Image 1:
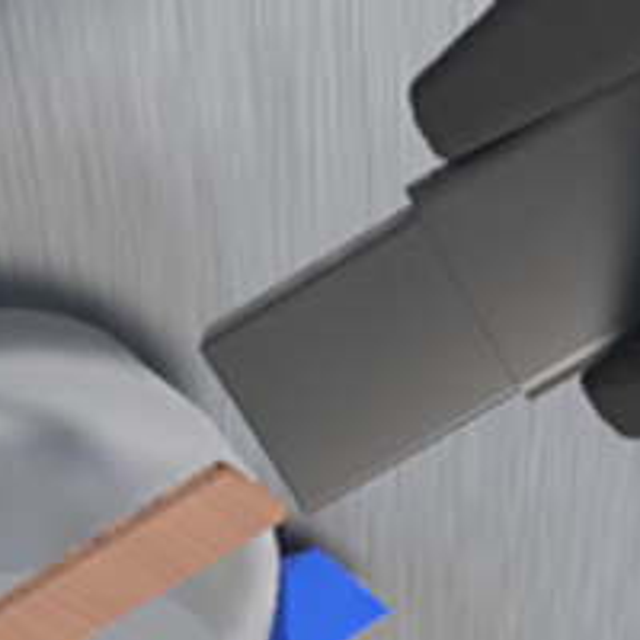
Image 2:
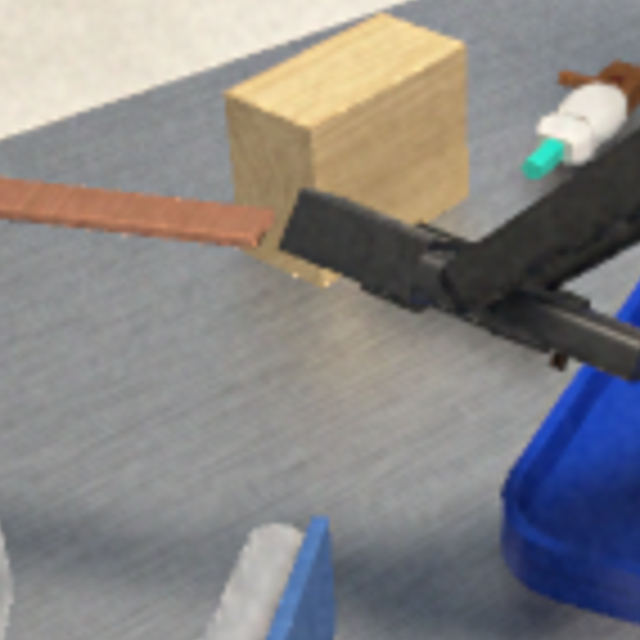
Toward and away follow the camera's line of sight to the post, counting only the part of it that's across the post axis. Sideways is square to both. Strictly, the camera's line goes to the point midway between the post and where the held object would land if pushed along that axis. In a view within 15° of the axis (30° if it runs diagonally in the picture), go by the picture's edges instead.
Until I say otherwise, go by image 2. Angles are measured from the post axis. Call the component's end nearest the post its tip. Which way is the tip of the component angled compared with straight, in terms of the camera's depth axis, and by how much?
Away from the camera, 4°
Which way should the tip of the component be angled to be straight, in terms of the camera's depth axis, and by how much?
Toward the camera, 4°
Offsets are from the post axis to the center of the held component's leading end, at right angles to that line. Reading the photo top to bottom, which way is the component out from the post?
Toward the top
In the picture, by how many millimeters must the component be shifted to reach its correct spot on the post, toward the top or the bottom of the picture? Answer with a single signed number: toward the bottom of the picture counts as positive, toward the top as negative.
+1.8 mm
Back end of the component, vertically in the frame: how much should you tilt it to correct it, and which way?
15°, up
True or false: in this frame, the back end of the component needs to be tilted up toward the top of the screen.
True
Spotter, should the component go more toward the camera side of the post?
Yes
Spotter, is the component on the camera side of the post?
No
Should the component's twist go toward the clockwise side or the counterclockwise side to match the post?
counterclockwise
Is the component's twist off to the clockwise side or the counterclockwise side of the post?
clockwise
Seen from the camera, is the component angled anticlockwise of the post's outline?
No
